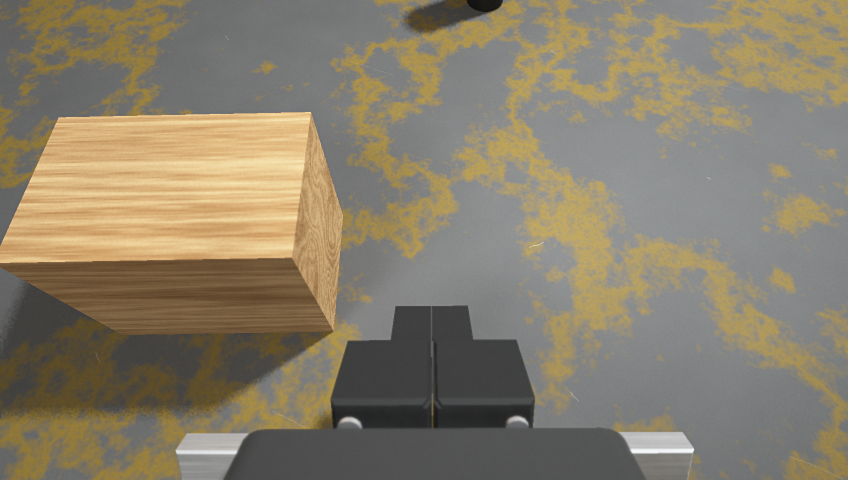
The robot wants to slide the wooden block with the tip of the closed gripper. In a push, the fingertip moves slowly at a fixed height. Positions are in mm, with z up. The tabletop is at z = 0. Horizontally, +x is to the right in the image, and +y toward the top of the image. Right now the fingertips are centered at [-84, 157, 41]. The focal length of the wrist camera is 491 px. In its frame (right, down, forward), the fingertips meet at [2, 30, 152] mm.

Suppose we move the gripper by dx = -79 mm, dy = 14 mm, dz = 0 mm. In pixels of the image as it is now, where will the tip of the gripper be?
[188, 295]

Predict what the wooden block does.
It slides along with almost no turn.

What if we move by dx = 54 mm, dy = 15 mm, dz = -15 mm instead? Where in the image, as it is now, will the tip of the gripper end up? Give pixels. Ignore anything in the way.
[584, 307]

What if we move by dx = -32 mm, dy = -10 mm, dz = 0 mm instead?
[324, 370]
